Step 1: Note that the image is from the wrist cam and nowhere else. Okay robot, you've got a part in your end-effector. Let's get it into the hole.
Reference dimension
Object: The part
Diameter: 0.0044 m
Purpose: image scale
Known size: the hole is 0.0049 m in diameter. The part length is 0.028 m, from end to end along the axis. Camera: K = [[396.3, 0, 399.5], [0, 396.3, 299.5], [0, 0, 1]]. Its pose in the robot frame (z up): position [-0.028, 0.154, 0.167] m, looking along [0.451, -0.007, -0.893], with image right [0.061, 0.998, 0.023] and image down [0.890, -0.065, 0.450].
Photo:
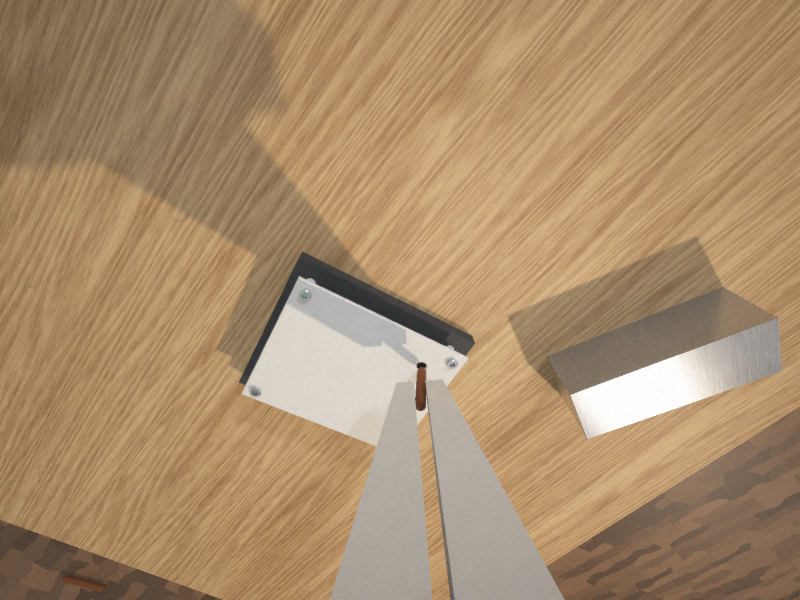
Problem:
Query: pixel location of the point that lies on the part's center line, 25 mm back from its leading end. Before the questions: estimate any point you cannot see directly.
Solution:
[420, 402]
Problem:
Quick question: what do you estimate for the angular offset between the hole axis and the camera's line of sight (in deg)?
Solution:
37°
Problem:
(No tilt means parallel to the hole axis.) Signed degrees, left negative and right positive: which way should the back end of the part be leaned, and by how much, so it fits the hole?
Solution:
+5°
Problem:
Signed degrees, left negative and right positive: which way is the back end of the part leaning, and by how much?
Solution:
-5°
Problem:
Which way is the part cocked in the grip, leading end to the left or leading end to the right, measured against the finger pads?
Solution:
Right
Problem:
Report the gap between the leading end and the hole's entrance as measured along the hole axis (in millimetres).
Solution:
1.8 mm
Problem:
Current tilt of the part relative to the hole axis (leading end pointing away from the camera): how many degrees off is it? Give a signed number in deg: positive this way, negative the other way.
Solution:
5
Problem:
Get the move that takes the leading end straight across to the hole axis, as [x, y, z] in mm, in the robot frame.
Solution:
[0.2, -0.1, 0.0]
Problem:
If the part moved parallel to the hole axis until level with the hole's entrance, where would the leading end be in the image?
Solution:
[421, 366]
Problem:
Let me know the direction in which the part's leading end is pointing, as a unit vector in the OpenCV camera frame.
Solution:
[0.07, -0.38, 0.92]
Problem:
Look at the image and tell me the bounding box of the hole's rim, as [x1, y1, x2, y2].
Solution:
[416, 362, 426, 371]
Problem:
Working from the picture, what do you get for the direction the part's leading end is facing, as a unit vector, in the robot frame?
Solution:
[0.08, 0.09, -0.99]
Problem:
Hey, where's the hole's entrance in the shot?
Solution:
[421, 366]
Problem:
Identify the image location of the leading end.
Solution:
[421, 368]
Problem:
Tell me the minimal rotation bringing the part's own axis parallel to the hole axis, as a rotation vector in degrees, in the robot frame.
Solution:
[-5, 5, 0]
